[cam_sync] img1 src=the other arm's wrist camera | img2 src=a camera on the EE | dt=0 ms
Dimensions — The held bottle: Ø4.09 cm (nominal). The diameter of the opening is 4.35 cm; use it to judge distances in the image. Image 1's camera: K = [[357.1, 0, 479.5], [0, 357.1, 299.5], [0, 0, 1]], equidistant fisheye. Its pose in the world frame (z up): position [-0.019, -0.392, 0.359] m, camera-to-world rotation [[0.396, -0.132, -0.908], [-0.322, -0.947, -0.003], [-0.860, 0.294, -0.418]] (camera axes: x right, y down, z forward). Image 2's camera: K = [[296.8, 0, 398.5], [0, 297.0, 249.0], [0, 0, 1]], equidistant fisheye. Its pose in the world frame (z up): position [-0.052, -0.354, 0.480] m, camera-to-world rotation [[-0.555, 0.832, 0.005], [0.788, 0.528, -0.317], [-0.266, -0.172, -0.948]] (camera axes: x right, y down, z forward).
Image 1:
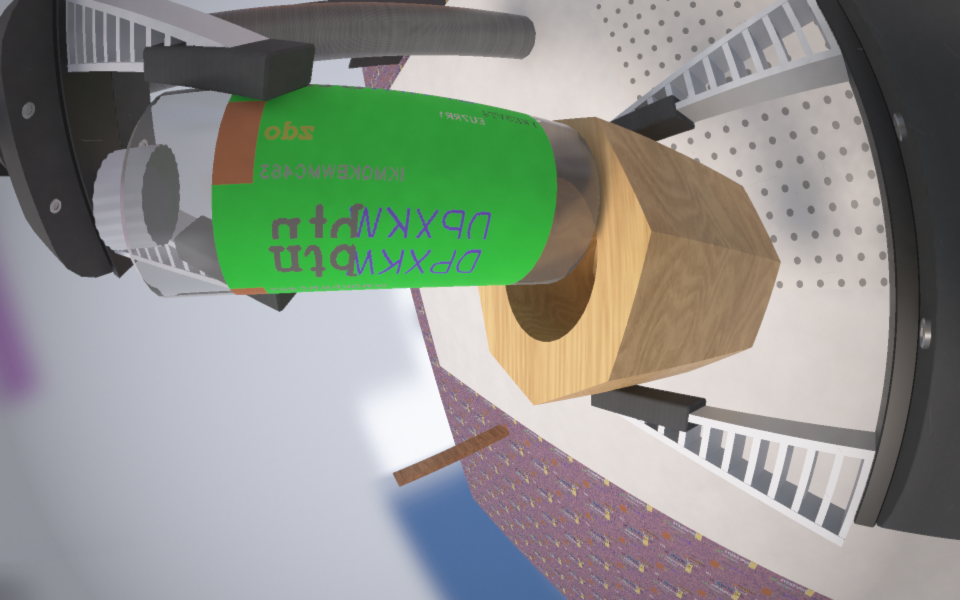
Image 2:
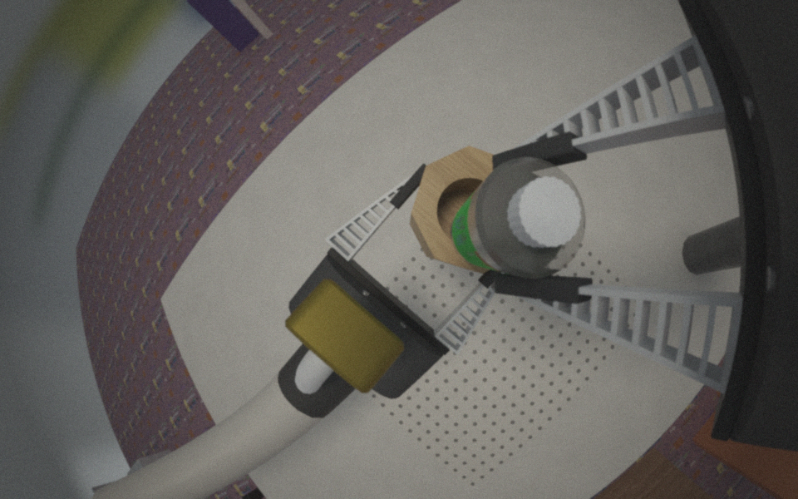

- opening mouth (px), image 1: (541,258)
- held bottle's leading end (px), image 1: (548,203)
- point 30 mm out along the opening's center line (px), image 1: (430,252)
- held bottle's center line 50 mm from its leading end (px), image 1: (340,188)
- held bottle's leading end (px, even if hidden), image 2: (482,232)
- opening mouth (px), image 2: (471,211)
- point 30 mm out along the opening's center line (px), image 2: (484,204)
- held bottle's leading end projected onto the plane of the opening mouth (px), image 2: (482,233)
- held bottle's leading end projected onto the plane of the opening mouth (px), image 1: (552,203)
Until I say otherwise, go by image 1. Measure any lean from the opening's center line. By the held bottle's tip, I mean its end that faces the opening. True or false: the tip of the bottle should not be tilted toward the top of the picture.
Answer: True
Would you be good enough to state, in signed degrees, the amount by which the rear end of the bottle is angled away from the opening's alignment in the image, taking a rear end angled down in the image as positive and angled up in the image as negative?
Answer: +2°
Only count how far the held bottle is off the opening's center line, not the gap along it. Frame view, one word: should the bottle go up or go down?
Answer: down
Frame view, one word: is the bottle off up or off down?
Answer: up
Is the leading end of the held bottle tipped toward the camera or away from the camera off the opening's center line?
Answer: away
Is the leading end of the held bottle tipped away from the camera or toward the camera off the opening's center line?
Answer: away
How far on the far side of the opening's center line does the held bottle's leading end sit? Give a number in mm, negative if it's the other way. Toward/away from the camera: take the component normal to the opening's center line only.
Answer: -2
